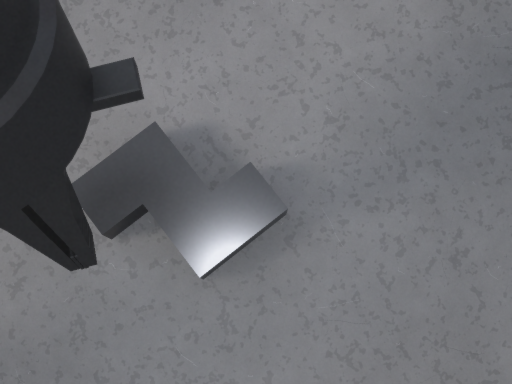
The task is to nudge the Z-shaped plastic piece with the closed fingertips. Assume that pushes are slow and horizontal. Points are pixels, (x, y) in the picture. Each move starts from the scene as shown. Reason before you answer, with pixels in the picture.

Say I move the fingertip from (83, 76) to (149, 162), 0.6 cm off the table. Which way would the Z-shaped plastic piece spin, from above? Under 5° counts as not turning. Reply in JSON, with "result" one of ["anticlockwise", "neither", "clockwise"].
Center of mass: (179, 201)
The line of the push goes through the center of mass.
That leaves almost no lever to turn it.
Answer: {"result": "neither"}

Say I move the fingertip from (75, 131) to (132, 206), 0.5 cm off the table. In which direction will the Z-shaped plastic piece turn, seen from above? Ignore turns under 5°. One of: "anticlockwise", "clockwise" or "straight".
Center of mass: (179, 201)
Looking along the push, its line passes 2.1 cm right of the center of mass.
Pushing on the right turns it counterclockwise.
Answer: anticlockwise

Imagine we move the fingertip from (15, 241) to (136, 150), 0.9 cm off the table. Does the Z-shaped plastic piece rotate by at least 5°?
Center of mass: (179, 201)
Looking along the push, its line passes 3.6 cm left of the center of mass.
Pushing on the left turns it clockwise.
Answer: Yes
